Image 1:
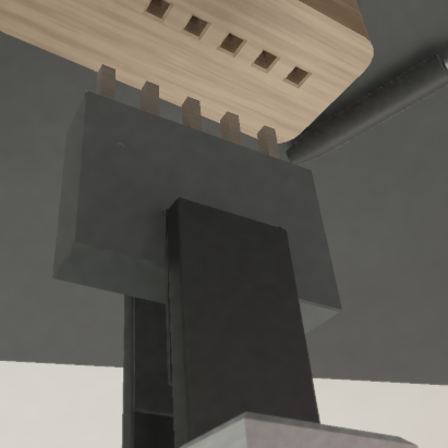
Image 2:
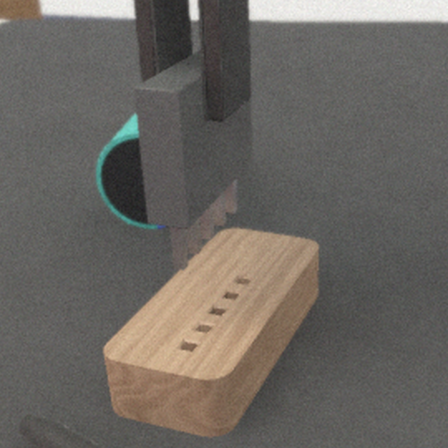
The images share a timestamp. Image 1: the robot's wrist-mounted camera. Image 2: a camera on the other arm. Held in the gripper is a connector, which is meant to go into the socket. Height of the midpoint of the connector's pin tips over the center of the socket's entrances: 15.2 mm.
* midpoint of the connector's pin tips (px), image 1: (190, 103)
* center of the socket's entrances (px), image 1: (231, 45)
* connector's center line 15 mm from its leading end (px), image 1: (195, 166)
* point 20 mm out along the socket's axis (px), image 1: (242, 118)
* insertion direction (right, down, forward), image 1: [0.00, -0.84, 0.55]
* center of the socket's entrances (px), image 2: (217, 310)
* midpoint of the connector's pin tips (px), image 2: (207, 237)
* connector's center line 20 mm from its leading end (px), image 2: (203, 154)
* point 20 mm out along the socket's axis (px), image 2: (213, 233)
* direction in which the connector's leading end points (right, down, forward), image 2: [-0.01, 0.84, 0.55]
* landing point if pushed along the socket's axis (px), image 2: (211, 293)
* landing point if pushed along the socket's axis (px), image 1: (186, 49)
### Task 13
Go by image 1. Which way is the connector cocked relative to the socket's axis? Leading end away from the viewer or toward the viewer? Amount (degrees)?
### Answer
0 deg
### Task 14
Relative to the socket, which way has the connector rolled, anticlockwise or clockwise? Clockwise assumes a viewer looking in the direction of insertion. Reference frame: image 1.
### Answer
anticlockwise
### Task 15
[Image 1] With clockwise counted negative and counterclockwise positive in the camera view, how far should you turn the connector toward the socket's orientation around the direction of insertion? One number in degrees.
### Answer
-3°
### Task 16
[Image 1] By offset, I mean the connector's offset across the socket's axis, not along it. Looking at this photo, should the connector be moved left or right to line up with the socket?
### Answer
It should be moved right.
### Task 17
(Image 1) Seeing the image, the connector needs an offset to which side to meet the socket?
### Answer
The right
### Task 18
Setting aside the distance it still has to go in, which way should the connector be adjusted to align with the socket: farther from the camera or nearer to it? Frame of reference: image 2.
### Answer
Nearer
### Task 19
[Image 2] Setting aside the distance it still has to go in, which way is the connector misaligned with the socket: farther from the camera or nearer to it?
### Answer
Farther
